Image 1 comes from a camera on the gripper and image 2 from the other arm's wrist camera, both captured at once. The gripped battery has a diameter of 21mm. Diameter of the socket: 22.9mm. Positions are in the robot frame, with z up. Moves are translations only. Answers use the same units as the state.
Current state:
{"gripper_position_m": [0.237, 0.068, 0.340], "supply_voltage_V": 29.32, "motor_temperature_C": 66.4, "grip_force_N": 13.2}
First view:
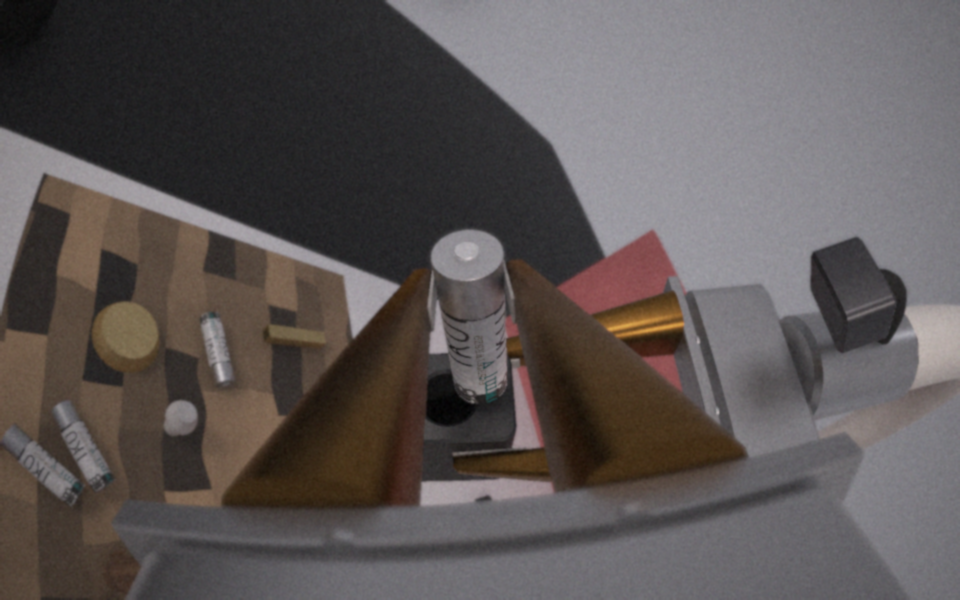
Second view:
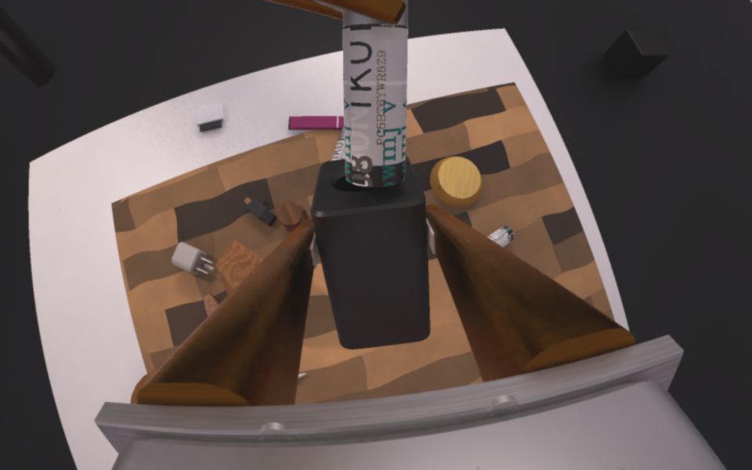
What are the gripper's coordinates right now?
[0.237, 0.068, 0.340]
